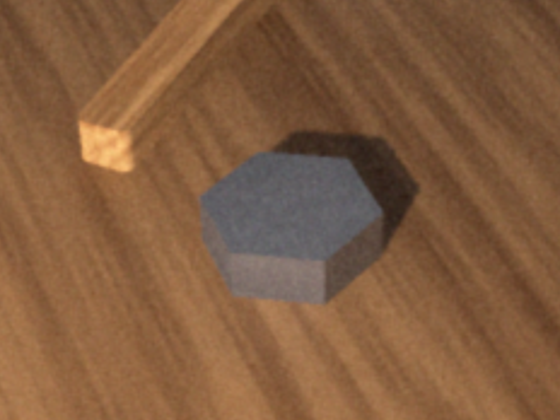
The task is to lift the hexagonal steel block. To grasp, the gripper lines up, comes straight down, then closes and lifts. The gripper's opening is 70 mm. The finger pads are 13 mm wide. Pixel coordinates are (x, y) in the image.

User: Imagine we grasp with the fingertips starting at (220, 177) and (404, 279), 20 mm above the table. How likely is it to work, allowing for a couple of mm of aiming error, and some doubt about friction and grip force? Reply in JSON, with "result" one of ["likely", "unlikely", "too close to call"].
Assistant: {"result": "unlikely"}
